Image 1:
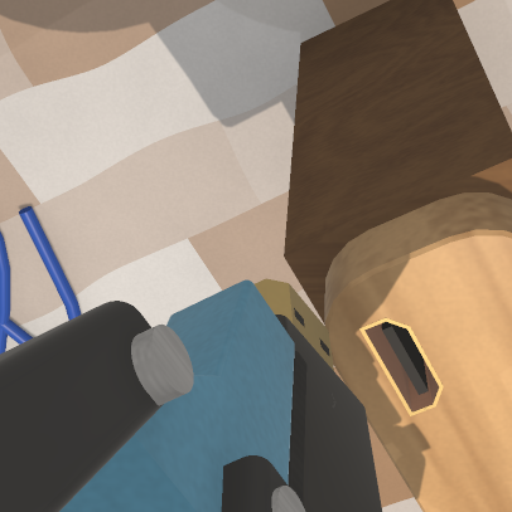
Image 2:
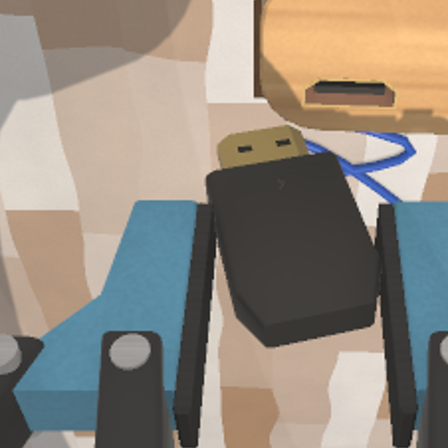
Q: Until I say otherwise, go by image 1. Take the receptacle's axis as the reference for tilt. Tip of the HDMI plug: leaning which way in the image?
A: Left

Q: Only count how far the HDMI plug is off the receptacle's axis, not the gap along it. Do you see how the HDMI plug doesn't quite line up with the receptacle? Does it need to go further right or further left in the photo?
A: It needs to go further right.

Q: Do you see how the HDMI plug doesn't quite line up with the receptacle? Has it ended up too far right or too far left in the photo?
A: It's ended up too far left.

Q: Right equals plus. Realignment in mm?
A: 14 mm

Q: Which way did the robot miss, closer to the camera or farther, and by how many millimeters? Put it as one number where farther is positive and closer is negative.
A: -10 mm

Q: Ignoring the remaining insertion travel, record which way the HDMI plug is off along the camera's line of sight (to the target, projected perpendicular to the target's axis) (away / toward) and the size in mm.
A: Toward, 10 mm

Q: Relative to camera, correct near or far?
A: Far

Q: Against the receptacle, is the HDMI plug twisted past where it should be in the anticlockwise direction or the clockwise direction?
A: anticlockwise

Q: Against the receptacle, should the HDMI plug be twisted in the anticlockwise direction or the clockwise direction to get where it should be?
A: clockwise

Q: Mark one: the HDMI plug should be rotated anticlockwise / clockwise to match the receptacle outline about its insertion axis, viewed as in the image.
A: clockwise

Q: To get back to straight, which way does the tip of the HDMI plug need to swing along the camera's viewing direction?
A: Away from the camera

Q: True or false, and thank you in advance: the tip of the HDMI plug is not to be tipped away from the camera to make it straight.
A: False

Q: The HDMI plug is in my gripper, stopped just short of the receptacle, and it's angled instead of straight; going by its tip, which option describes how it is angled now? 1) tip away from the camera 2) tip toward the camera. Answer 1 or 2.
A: 2
